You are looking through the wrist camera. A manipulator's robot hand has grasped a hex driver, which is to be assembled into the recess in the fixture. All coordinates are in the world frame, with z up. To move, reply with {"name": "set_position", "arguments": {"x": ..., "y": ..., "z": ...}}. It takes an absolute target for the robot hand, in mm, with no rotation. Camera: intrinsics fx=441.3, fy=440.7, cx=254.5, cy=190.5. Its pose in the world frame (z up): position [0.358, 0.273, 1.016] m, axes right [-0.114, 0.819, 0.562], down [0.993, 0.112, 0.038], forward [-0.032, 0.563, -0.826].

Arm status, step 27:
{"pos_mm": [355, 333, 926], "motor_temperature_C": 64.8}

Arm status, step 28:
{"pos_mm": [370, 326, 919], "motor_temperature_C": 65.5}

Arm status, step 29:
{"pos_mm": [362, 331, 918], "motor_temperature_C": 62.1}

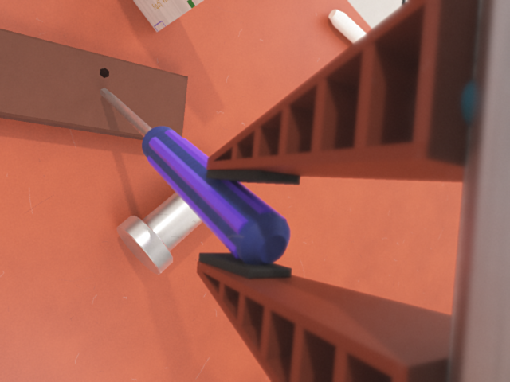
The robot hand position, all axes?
[362, 331, 918]
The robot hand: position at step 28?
[370, 326, 919]
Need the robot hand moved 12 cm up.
{"name": "set_position", "arguments": {"x": 362, "y": 331, "z": 1038}}
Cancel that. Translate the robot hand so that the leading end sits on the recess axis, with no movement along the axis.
{"name": "set_position", "arguments": {"x": 352, "y": 331, "z": 918}}
